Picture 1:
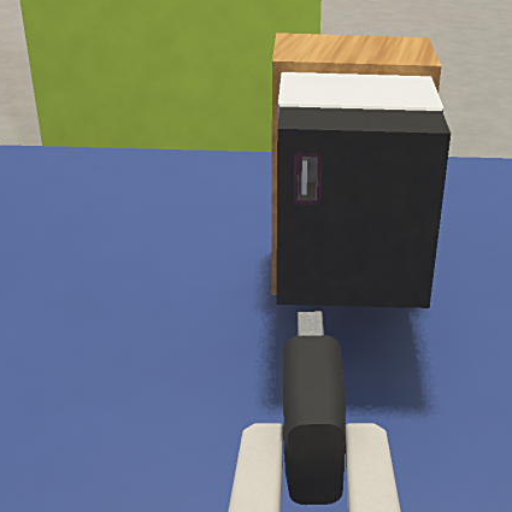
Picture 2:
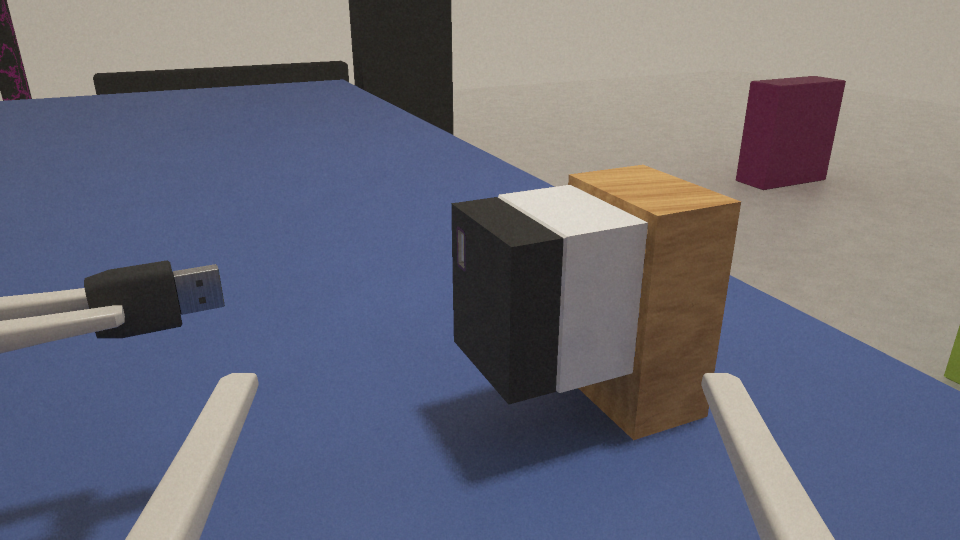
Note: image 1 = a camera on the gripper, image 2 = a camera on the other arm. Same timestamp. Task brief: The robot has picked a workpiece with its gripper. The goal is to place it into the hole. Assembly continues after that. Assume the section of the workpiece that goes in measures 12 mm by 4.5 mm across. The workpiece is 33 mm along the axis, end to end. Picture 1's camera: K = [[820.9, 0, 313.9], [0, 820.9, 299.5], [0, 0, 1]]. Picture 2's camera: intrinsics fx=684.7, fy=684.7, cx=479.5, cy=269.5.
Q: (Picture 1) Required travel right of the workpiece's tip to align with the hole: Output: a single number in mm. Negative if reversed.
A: -1
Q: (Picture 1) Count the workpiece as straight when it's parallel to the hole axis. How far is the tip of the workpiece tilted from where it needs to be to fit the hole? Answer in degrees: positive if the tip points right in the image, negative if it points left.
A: -2°
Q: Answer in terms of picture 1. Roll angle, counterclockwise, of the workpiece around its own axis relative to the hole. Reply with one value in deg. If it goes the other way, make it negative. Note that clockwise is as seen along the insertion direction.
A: 2
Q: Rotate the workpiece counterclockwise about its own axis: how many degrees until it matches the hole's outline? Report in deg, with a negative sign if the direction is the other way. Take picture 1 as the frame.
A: -2
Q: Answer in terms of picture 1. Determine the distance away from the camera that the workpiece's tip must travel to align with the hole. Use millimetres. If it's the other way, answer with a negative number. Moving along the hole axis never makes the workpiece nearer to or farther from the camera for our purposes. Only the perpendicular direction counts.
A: 2
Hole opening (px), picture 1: (307, 179)
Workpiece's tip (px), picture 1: (309, 338)
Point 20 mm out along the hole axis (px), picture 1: (307, 212)
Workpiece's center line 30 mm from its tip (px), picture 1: (315, 450)
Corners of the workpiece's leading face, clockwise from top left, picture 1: (297, 311), (322, 310), (321, 364), (297, 365)
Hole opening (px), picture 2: (461, 249)
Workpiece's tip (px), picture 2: (220, 285)
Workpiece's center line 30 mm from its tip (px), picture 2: (105, 306)
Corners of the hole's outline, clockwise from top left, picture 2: (458, 229), (464, 233), (464, 268), (458, 263)
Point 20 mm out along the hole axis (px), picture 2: (404, 258)
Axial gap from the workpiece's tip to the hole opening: 76 mm
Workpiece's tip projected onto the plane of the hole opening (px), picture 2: (462, 245)
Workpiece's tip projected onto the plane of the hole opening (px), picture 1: (311, 172)
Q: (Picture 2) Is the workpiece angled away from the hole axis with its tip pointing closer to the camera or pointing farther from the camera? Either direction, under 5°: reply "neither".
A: neither
